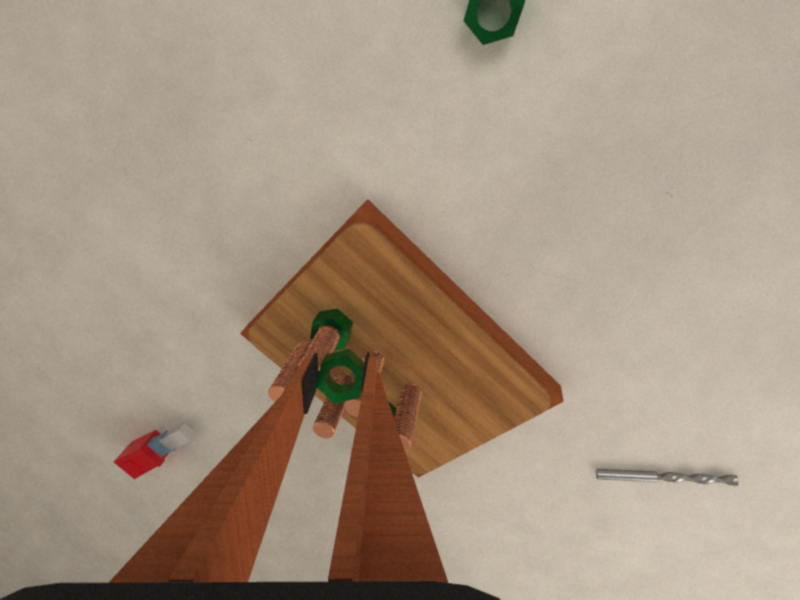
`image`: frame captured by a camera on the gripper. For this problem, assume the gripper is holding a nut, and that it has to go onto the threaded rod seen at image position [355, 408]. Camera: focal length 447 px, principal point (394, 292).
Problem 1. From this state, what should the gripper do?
Swing the nut's rear end 3 degrees to the left and 22 degrees further from the camera, pivoting on its leading end. Move the nut 11.5 mm to the right and 23.0 mm further from the camera. Then push it straight on.
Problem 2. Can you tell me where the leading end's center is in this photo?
(343, 371)
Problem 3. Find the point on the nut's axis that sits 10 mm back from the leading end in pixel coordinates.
(340, 379)
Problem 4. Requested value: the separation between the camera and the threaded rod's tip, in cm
22.1 cm
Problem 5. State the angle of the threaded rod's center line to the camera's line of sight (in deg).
47 degrees
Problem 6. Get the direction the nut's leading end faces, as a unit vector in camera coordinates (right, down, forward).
[0.01, -0.18, 0.98]
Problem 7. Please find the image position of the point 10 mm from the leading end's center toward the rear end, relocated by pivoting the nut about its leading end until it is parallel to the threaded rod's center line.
(336, 386)
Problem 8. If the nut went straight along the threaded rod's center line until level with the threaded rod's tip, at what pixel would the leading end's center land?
(346, 365)
